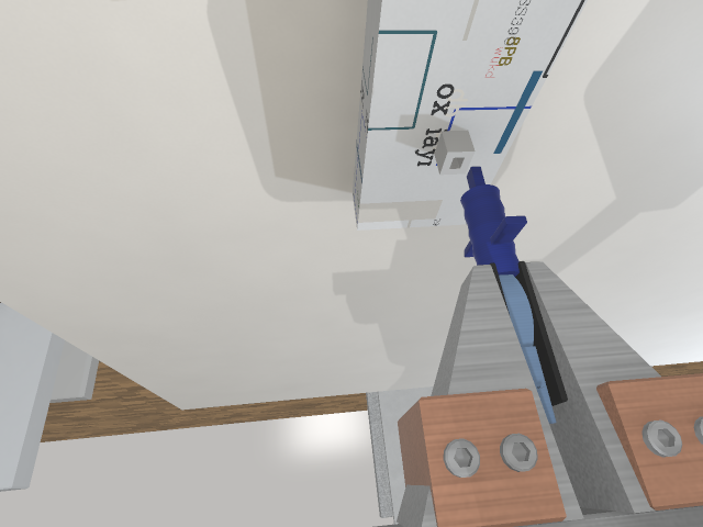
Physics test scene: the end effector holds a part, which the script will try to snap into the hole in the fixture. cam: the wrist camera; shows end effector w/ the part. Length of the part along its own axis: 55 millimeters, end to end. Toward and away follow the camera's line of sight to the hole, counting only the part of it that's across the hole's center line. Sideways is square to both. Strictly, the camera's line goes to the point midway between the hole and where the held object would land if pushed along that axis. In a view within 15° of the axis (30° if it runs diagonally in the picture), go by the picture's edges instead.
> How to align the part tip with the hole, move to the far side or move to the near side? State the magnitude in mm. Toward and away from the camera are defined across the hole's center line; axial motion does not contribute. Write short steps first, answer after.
Tip at (473, 171), hole at (456, 163)
Gap along the axis ≈ 7.4 mm
Pushed straight in, it lands at (465, 147)
Its miss has a component of 12.1 px to the near side
Scale that way ≈ 2.65 px/mm
Offset = 12.1 / 2.65 = 4.6 mm
So: far side, 4.6 mm
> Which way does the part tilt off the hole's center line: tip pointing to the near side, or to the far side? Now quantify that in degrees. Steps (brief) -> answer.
If it were straight, the part would be seen about 53° from end-on
It's seen about 55° from end-on
Its back end leans 55 - 53 = 2° to the far side, so its tip points to the near side
So: near side, 2°
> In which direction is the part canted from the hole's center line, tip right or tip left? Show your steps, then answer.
Tip at (473, 171)
30 mm back along its center line: (504, 291)
If it were straight, that would be at (510, 288)
The difference has a component of 6.3 px left
At about 5.34 px/mm, that's 6.3 / 5.34 = 1.2 mm
Its back end leans asin(1.2 / 30) = 2° that way, so its tip points right
So: right
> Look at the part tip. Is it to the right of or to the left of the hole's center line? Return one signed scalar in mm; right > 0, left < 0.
+3.1
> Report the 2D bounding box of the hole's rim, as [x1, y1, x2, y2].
[449, 157, 464, 169]
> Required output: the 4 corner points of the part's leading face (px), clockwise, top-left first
(470, 166), (480, 166), (475, 175), (466, 176)
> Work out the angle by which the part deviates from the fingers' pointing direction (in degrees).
2°
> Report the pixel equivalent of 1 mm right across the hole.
4.2
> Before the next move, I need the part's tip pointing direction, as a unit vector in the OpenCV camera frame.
[-0.09, -0.90, 0.43]
